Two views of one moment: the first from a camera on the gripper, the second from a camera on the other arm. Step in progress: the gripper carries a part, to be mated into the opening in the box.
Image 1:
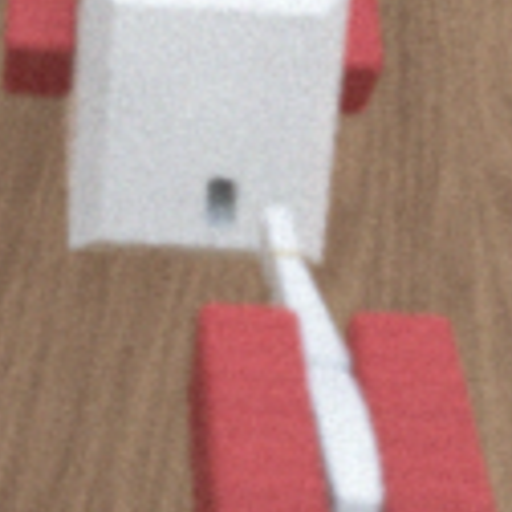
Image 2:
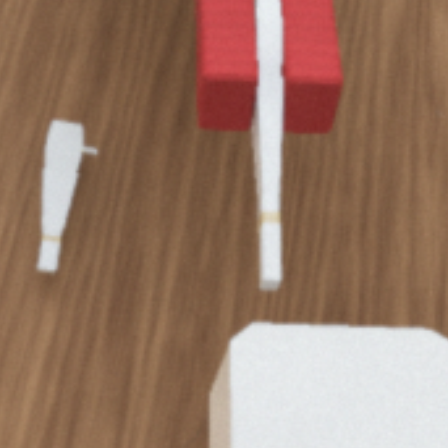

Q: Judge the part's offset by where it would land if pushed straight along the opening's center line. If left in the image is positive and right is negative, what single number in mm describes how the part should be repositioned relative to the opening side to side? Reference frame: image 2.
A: -3 mm

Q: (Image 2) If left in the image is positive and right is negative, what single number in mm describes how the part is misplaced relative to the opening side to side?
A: +3 mm

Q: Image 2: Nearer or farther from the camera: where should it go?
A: farther
